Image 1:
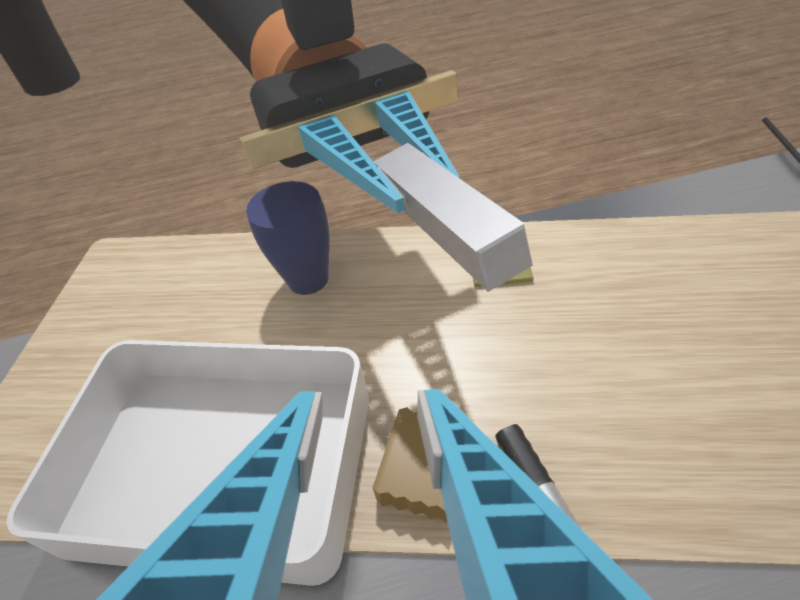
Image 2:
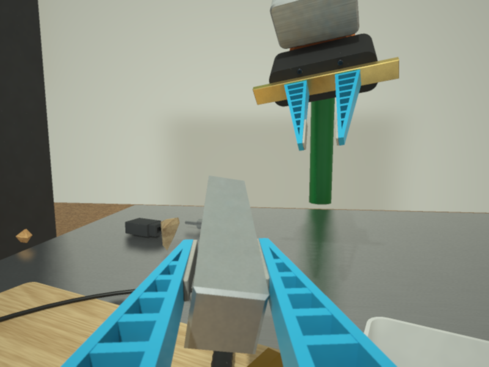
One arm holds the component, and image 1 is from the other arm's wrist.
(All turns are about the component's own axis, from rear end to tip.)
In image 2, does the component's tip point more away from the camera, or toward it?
away

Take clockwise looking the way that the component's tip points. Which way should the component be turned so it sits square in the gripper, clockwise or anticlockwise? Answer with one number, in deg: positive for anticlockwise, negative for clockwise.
10

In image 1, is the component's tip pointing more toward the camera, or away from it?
toward
